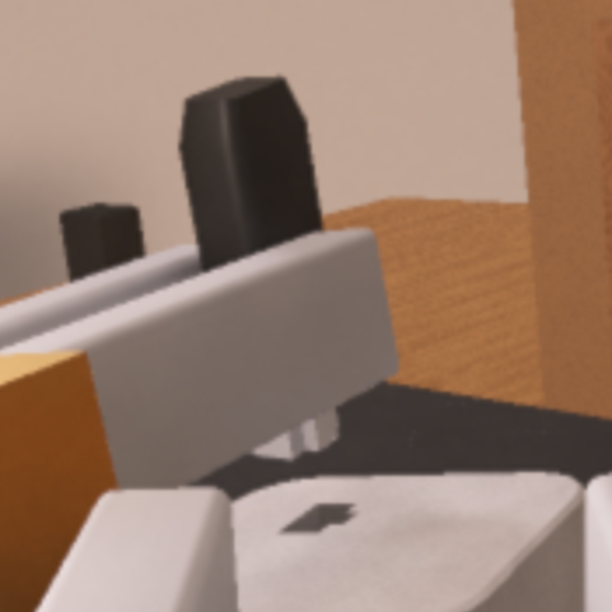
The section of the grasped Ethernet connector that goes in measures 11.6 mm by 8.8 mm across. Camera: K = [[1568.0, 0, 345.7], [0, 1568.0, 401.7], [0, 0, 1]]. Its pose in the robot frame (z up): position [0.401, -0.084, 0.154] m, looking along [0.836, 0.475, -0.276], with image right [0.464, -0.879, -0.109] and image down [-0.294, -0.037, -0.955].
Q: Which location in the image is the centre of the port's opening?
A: (317, 518)
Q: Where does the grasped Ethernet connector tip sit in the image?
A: (297, 441)
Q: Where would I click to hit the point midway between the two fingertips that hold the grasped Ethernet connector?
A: (288, 305)
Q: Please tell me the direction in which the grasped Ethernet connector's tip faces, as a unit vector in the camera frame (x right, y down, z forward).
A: [0.15, 0.92, 0.36]
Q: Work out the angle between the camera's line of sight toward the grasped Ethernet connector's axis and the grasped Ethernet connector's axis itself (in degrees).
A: 68°
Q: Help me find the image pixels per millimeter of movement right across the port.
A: 7.1
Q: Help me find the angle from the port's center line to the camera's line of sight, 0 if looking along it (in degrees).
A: 73°
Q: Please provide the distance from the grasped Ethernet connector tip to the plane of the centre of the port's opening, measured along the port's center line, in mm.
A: 11 mm
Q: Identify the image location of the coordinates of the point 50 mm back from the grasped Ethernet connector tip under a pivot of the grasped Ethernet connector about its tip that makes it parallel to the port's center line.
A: (225, 87)
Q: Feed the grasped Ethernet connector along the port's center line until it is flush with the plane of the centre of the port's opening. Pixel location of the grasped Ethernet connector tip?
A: (312, 515)
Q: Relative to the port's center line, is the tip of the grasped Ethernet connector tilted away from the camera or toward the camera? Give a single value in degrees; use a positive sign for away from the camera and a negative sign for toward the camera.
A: +8
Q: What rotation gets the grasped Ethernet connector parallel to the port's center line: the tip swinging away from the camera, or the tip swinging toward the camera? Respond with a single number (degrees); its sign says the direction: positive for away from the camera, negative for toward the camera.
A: -8
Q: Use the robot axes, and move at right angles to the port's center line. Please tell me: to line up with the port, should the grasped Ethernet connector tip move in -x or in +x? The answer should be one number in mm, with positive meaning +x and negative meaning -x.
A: -1
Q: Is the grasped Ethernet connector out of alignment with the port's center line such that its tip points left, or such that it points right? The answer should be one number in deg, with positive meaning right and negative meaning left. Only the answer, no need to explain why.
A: -1
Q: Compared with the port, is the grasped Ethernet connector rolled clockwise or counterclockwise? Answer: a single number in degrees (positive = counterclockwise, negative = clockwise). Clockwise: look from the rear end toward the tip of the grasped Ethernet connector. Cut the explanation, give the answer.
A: -6
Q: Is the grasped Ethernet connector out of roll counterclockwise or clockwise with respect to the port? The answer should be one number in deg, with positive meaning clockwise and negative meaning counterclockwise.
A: +6
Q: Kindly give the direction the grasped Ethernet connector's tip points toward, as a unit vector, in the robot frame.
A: [0.10, 0.01, -0.99]
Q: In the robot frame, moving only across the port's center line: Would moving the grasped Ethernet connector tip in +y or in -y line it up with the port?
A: -y
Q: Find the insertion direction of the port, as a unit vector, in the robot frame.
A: [0.00, -0.09, -1.00]
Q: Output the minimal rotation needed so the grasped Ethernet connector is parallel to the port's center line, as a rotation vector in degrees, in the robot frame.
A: [-5, 6, -1]
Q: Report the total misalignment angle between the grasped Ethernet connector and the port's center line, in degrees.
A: 8°
